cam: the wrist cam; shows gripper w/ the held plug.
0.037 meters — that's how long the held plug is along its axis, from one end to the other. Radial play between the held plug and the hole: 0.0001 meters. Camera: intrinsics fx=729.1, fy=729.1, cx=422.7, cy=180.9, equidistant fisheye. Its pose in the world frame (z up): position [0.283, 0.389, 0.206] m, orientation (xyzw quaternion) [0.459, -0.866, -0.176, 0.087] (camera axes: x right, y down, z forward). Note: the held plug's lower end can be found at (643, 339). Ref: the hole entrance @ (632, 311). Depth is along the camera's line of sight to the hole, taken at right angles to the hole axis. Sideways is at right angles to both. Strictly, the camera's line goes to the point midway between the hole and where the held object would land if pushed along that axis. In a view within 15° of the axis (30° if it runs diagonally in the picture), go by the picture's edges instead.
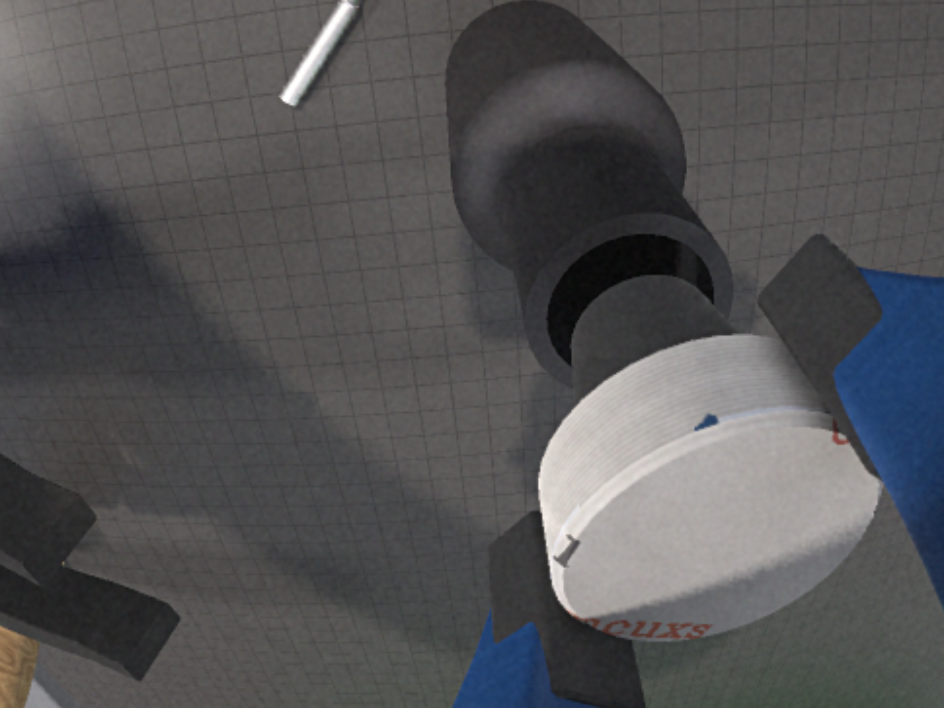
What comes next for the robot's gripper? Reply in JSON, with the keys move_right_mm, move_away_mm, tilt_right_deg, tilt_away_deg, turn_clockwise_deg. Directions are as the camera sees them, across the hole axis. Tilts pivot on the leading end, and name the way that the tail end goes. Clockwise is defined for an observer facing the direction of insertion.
{"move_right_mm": 0.0, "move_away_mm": 0.1, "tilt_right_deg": 0, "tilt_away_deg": 0, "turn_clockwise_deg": 0}

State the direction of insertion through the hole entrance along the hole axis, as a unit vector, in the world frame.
[0.00, 0.00, -1.00]

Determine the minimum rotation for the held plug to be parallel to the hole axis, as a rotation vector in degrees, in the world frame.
[0, 0, 0]

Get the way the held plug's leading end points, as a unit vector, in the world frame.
[0.00, 0.00, -1.00]

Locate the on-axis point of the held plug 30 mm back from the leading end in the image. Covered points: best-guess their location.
(709, 501)

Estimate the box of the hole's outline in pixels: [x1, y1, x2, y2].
[546, 234, 713, 380]

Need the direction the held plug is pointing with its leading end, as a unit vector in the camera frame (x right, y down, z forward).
[0.01, -0.38, 0.92]

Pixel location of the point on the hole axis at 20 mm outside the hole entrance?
(669, 400)

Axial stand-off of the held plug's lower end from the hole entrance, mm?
6.9 mm

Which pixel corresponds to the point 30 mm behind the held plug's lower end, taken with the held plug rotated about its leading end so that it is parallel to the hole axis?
(709, 501)

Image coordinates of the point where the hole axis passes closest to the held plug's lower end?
(644, 339)

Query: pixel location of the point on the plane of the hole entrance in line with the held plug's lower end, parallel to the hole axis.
(631, 311)
